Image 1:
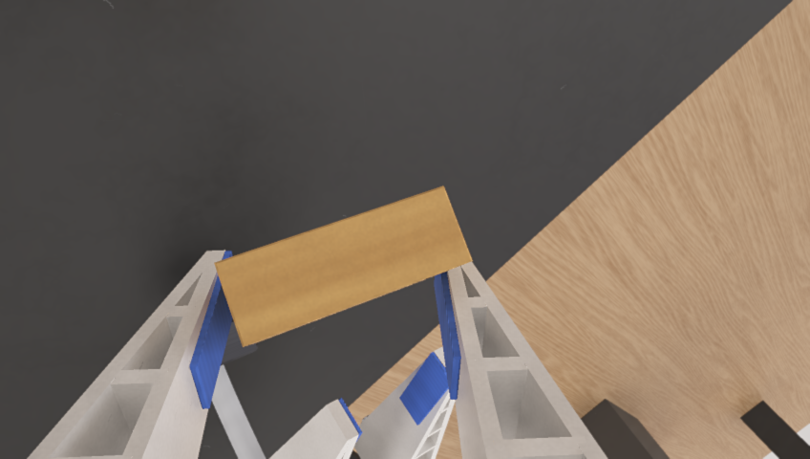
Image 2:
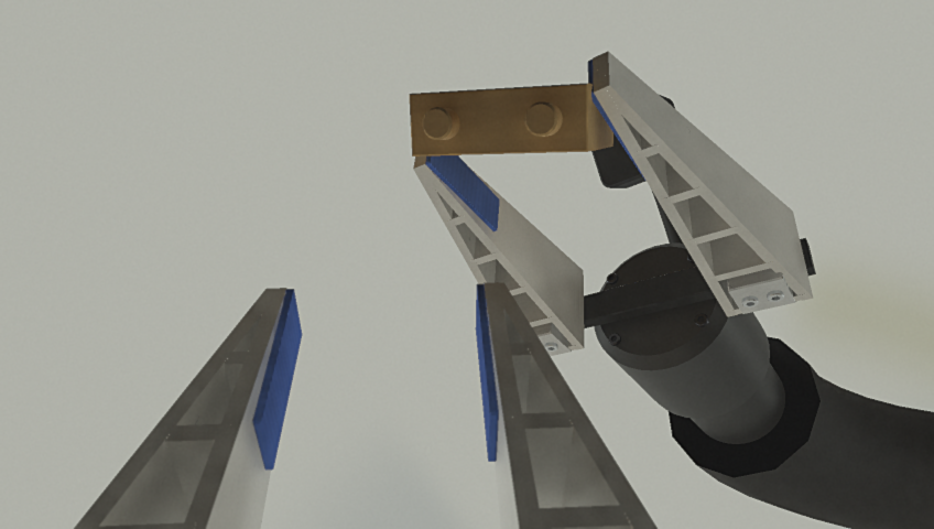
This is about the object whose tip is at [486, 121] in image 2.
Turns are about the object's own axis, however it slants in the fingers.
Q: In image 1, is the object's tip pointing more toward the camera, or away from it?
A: Away
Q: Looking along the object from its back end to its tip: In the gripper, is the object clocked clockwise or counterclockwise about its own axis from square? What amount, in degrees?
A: Counterclockwise, 19.0 degrees
